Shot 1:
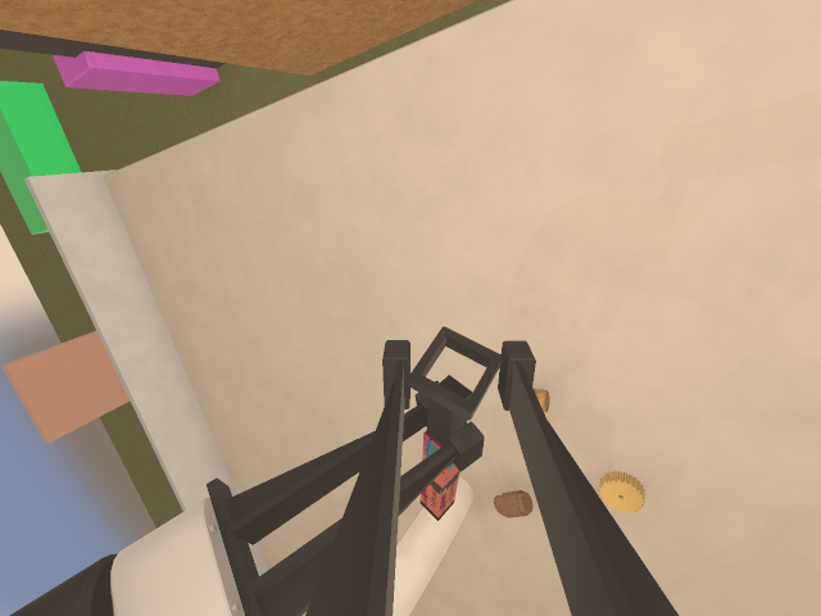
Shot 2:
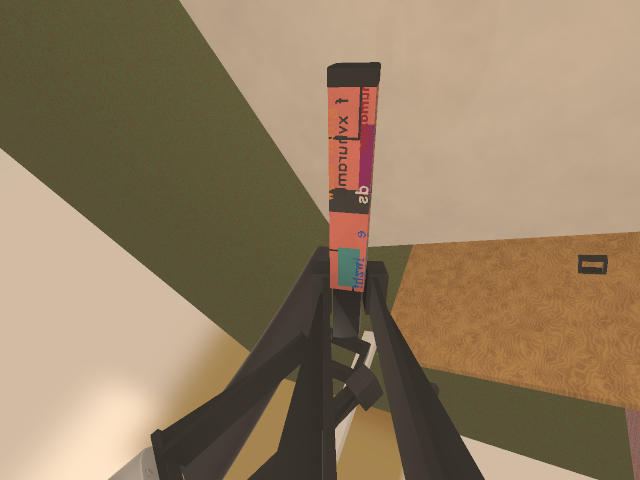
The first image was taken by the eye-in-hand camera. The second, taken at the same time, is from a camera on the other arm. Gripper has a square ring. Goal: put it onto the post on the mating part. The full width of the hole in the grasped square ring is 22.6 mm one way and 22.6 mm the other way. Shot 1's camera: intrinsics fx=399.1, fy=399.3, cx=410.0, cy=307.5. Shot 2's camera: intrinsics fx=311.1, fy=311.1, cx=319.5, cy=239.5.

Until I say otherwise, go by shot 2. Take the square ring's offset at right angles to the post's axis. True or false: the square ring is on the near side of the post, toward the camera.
True
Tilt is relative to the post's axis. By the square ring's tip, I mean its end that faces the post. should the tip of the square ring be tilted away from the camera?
no
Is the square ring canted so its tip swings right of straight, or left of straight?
Right
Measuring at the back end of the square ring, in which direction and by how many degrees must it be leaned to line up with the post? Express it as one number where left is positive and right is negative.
-8°
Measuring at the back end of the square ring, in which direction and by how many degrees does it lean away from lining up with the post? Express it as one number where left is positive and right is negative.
+8°
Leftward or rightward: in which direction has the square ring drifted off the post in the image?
Leftward
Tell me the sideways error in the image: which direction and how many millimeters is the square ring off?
Left, 3 mm
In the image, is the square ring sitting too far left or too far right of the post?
Left
